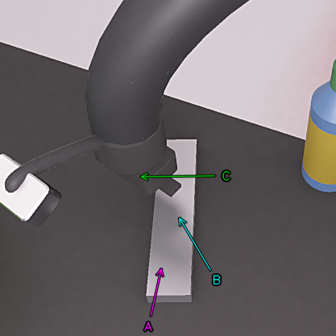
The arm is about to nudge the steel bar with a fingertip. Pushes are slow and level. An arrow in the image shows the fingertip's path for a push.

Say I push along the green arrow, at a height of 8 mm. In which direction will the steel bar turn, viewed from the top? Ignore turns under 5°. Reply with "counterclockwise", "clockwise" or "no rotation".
counterclockwise
